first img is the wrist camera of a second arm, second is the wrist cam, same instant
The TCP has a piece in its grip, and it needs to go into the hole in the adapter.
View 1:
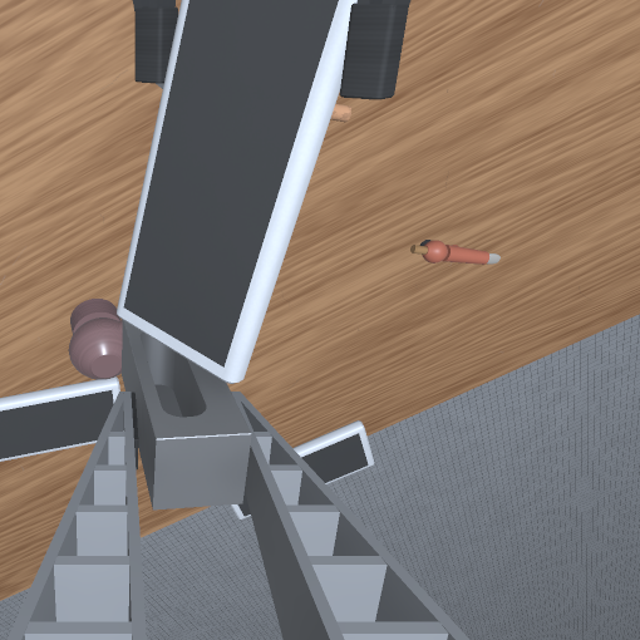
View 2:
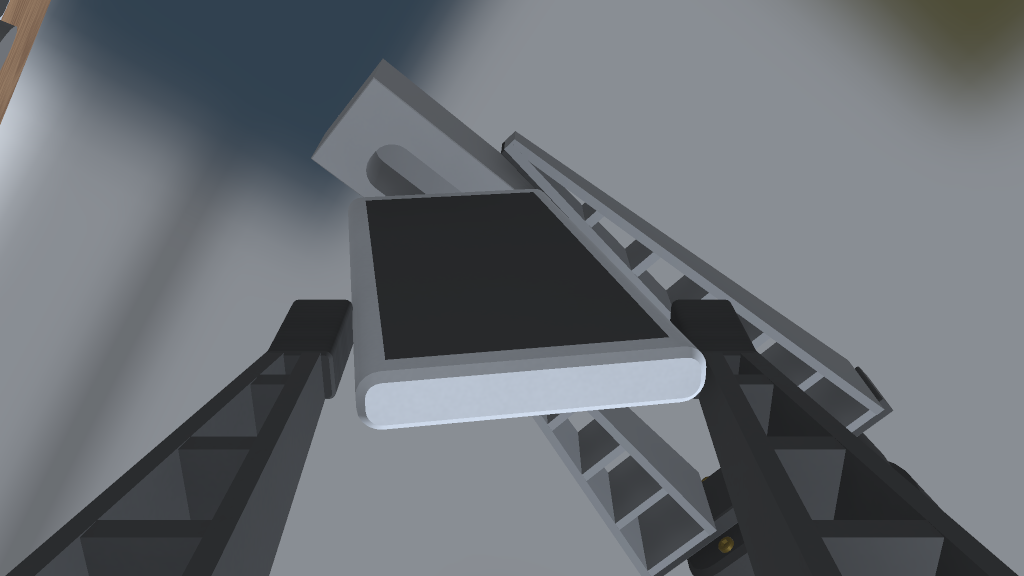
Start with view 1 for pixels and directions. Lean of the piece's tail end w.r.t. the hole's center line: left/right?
right
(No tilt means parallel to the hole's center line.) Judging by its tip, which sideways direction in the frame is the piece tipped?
Left
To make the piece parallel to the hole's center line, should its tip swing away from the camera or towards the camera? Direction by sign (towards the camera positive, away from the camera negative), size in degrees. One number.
0
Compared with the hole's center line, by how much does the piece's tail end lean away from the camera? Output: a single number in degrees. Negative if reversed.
0
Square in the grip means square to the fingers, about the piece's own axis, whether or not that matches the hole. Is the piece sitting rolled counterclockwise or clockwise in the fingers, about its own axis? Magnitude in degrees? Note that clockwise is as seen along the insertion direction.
counterclockwise, 1 degree
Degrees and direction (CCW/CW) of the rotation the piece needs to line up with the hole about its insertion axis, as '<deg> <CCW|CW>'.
40 CW
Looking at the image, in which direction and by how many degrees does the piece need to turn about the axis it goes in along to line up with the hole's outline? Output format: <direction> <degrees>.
clockwise 40
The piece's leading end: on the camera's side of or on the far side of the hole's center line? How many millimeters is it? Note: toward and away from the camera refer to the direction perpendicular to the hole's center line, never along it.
far side, 5.0 mm
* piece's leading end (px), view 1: (176, 346)
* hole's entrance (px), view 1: (170, 367)
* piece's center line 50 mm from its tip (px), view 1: (215, 196)
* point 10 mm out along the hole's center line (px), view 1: (171, 340)
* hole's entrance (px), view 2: (457, 219)
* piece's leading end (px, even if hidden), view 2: (449, 209)
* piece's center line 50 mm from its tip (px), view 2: (477, 266)
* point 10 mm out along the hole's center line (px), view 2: (456, 233)
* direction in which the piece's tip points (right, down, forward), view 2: [-0.18, -0.31, 0.93]
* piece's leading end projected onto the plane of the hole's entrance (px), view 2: (449, 202)
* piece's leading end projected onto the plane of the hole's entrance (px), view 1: (175, 360)
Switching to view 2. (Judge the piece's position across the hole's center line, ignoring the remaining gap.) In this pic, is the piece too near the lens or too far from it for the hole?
Too near
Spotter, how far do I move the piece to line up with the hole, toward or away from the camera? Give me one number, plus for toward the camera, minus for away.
-4.7 mm
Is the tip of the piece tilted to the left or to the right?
The tip is tilted to the left.
